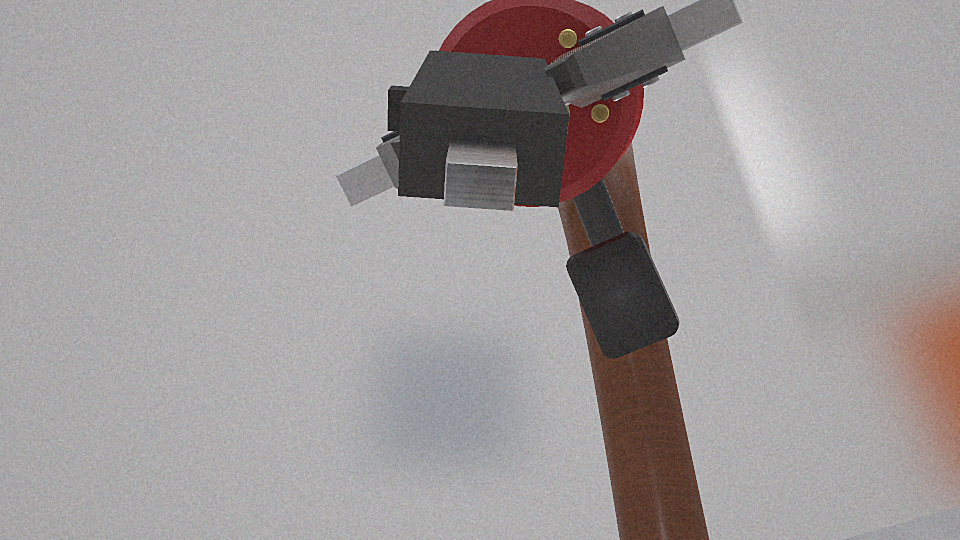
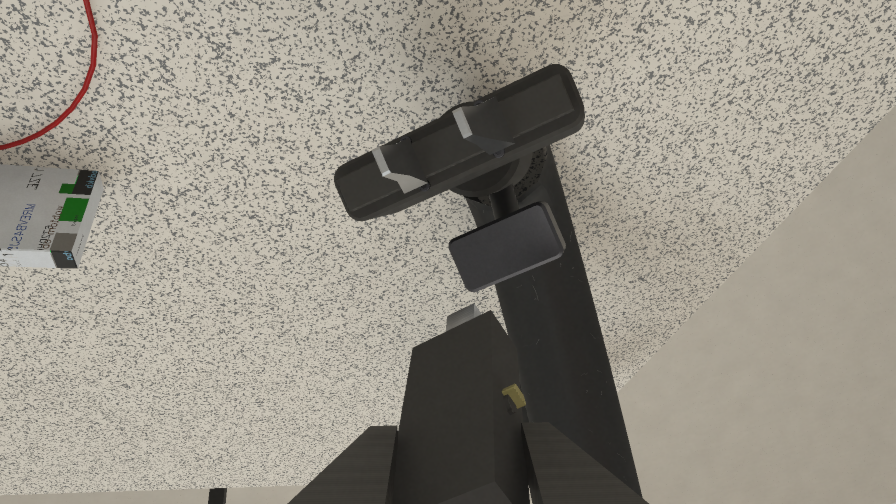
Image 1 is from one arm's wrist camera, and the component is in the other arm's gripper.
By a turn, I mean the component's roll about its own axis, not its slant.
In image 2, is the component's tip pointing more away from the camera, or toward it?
Away
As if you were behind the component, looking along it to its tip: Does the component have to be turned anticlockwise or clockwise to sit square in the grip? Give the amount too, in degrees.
Clockwise, 30°
